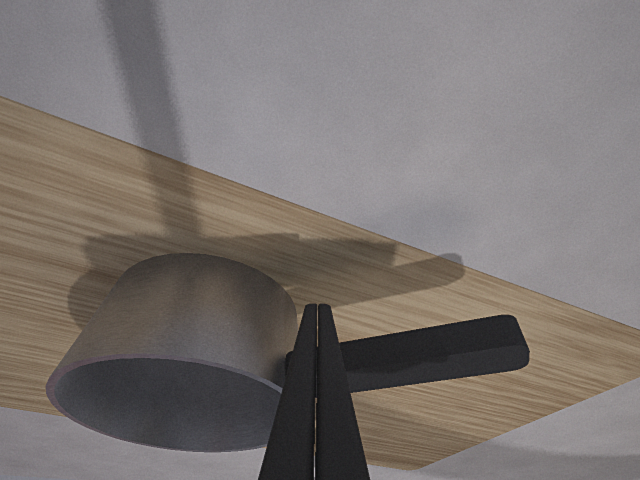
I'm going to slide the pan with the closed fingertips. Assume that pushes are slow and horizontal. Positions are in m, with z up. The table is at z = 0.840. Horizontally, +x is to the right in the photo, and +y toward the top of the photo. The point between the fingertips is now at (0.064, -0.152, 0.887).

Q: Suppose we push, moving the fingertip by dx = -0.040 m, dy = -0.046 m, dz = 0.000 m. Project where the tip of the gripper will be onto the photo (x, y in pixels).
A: (231, 363)

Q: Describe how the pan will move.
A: It slides along with almost no turn.

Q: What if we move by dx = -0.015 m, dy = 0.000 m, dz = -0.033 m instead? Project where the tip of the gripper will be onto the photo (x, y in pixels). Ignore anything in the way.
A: (285, 243)
